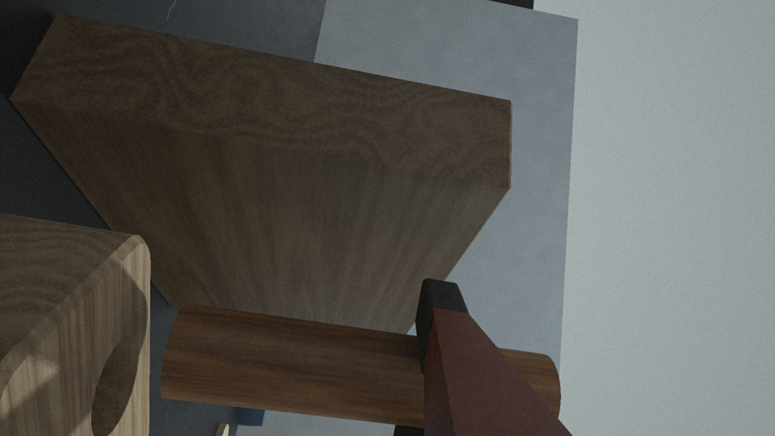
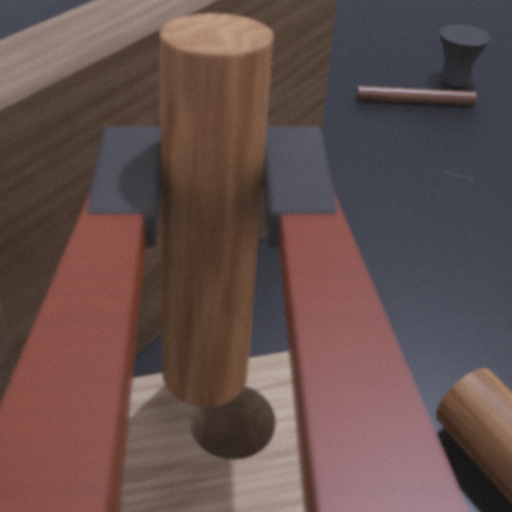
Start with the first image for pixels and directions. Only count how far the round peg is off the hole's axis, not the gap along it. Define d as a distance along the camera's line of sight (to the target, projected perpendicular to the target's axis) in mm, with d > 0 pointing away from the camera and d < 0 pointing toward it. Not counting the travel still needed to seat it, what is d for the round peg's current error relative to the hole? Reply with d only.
2
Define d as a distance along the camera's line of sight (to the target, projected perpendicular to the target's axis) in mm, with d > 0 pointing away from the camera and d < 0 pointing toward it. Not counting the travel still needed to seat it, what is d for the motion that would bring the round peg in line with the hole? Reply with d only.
-2
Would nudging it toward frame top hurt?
Yes
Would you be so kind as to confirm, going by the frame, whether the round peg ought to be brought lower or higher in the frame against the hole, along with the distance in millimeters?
Lower, 7 mm
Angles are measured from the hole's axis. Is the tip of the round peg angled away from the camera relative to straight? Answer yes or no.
no
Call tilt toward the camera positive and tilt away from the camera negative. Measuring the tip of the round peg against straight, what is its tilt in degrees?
+4°
